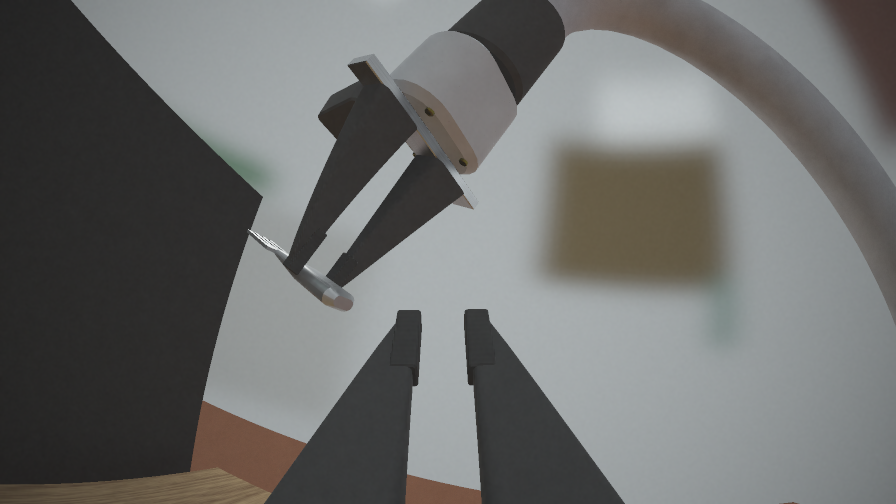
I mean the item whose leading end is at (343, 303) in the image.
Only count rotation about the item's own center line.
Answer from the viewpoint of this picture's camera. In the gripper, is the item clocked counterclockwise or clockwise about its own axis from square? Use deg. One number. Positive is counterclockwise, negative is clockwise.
12
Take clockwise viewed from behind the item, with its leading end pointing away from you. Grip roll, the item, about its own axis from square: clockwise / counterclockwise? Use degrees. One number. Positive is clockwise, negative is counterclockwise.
12
